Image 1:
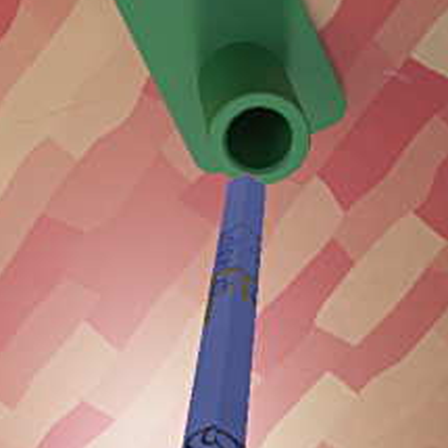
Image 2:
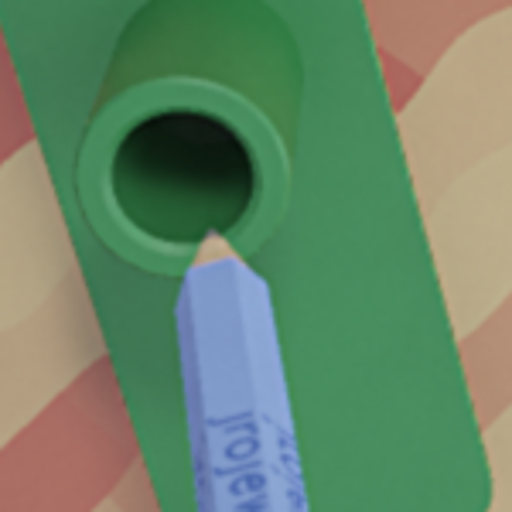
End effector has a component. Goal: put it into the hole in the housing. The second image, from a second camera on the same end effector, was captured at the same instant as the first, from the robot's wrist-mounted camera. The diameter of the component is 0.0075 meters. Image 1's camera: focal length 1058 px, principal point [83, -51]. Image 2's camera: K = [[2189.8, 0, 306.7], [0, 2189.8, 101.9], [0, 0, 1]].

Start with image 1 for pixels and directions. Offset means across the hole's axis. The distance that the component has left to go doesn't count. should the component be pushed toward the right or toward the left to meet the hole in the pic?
toward the right
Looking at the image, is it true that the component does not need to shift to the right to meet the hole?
No
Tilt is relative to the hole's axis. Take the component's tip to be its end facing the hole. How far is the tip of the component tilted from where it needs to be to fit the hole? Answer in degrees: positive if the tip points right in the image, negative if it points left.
+8°
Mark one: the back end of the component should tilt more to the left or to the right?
right
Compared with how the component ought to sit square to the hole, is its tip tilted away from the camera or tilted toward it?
Away from the camera
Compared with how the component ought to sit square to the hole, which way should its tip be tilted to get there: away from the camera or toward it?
Toward it
